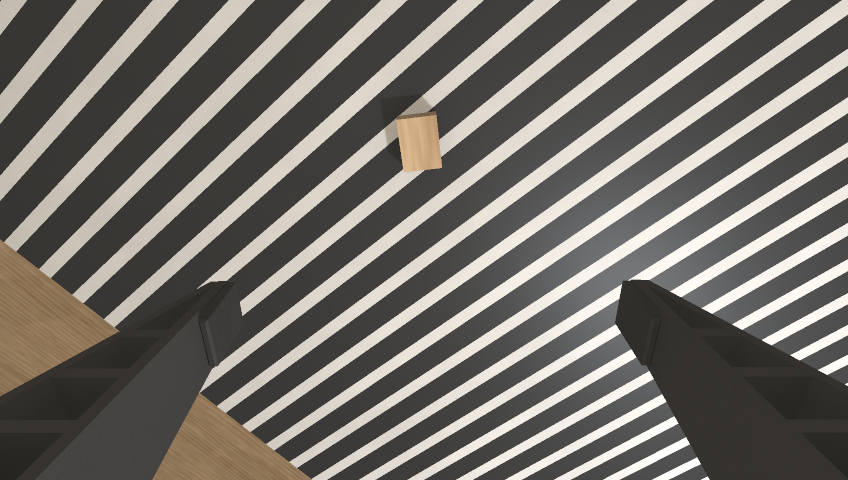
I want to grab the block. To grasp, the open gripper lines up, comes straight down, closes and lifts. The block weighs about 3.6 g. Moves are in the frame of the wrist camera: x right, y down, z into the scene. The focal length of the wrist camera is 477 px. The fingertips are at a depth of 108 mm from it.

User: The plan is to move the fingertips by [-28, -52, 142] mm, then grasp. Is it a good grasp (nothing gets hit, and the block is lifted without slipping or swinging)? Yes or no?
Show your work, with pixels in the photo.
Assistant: Open fingertips: [292, 167] and [454, 166]
Their height above the table: 7 mm
Way in: clear.
The fingers overlap it by 4 mm from their tips.
They only catch its edge, so the first finger pushes it aside.
Answer: No
